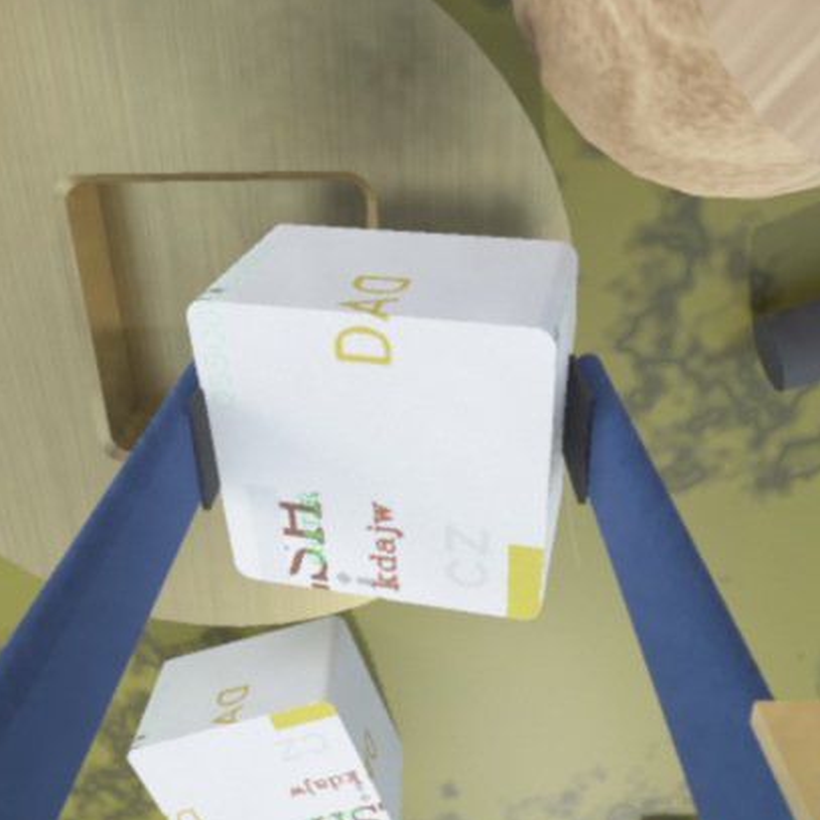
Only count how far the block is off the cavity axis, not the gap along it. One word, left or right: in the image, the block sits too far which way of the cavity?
right

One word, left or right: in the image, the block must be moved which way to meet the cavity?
left

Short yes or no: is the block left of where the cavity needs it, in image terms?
No

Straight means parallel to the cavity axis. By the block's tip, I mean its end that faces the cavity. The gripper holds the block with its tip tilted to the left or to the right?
The tip is tilted to the right.

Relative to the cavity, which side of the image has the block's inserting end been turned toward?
Right

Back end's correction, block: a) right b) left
a

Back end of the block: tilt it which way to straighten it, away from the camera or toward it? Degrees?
Toward the camera, 11°

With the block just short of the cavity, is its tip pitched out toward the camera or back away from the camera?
Out toward the camera

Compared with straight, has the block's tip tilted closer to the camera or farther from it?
Closer to the camera.
